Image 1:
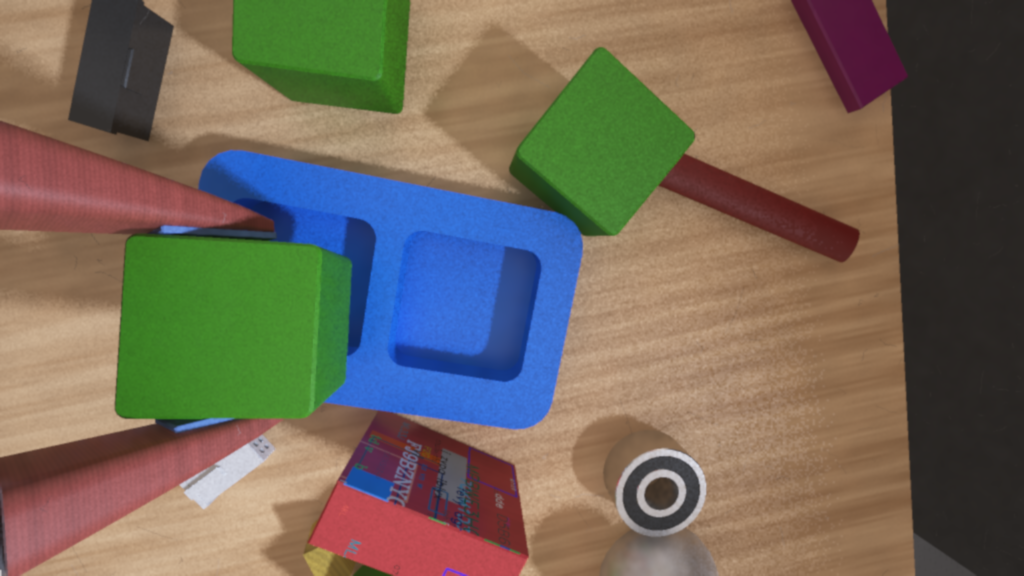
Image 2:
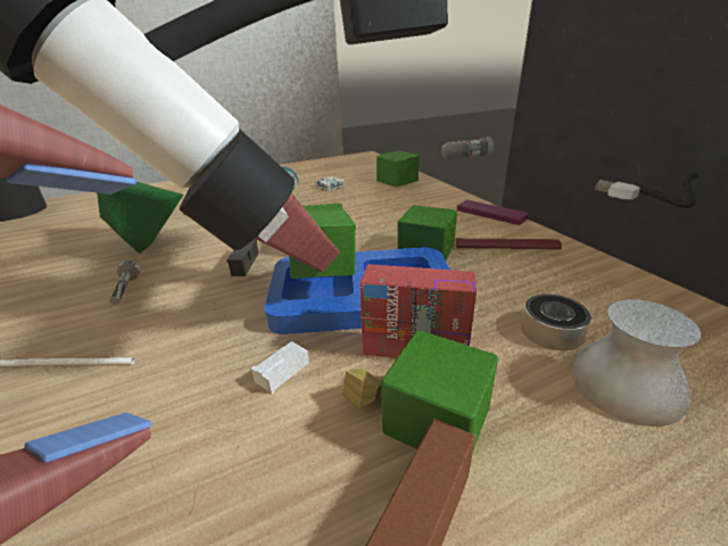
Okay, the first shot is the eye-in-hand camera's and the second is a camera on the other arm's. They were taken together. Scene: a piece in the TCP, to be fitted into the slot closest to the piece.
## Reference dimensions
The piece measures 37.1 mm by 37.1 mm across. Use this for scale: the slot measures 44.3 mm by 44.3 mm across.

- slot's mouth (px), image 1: x=295, y=279
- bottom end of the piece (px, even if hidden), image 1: x=279, y=319
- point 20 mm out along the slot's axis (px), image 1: x=261, y=287
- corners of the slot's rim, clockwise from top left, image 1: x=228, y=194, x=378, y=222, x=358, y=359, x=213, y=337
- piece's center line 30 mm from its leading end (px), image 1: x=221, y=328
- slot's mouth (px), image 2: x=318, y=279
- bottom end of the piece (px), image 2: x=320, y=266
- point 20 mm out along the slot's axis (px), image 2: x=315, y=251
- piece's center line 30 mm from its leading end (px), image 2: x=319, y=218
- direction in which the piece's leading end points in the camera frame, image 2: [-0.02, 0.93, 0.36]
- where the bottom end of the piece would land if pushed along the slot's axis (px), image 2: x=322, y=286
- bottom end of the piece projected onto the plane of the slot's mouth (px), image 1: x=301, y=310

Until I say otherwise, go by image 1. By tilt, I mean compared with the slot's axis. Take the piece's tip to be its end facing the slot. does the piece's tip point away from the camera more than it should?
yes

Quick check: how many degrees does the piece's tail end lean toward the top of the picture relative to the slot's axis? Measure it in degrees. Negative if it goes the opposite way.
6

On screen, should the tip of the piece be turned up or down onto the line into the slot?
up

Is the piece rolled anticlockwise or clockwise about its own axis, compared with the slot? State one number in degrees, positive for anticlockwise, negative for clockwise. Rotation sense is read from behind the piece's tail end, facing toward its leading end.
7

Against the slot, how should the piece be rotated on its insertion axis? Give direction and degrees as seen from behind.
Clockwise 7°

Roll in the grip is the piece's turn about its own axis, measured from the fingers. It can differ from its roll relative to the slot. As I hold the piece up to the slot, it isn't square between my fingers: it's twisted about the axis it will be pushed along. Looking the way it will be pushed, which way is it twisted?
Clockwise
